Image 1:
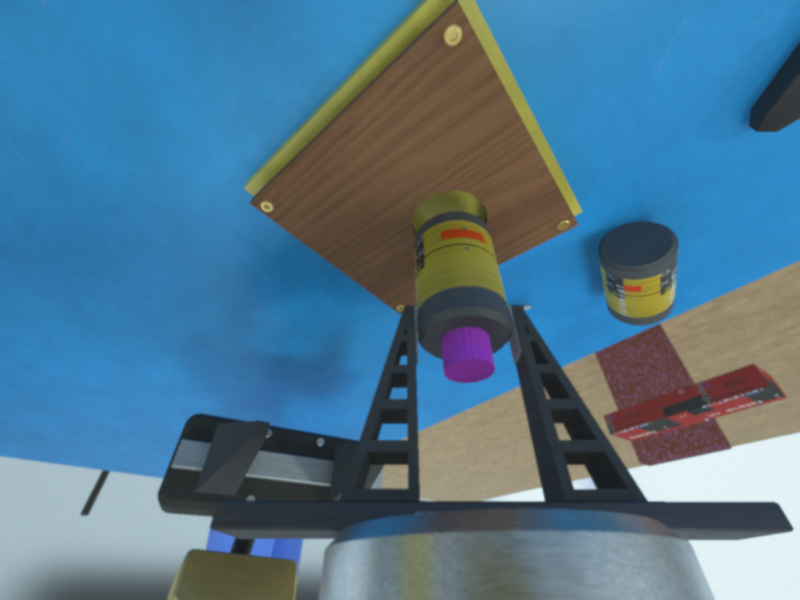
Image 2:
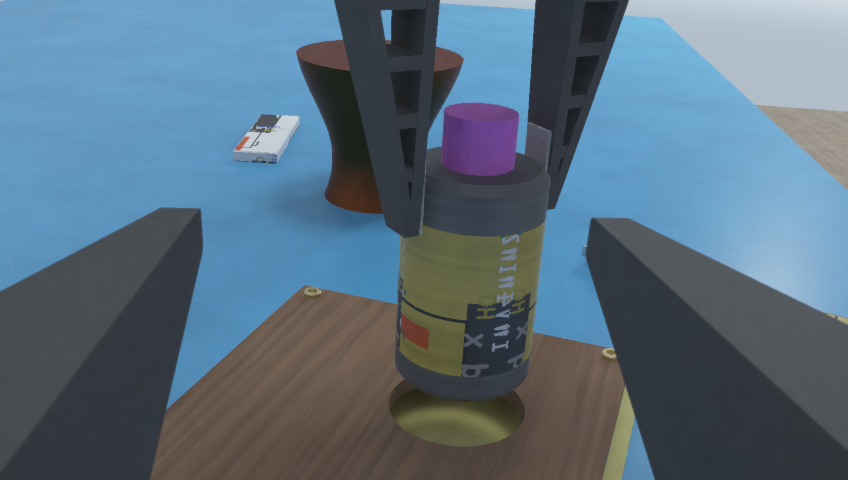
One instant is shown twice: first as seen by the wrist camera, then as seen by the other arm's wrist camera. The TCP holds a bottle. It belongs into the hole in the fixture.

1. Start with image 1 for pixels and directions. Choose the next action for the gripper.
It's lined up and straight, so guide it straight in.

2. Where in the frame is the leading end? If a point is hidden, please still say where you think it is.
[451, 239]

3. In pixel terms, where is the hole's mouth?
[449, 223]

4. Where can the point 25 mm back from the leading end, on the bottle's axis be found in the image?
[457, 280]

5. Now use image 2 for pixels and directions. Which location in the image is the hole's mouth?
[456, 405]

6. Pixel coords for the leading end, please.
[461, 369]

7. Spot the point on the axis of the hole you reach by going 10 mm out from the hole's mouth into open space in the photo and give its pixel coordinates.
[459, 371]

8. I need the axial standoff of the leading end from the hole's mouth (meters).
0.0108

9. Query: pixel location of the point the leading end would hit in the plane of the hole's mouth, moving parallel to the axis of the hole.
[458, 405]

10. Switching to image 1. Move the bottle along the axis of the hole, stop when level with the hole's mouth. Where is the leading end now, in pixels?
[449, 224]

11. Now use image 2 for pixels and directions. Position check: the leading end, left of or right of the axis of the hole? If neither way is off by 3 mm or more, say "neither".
neither
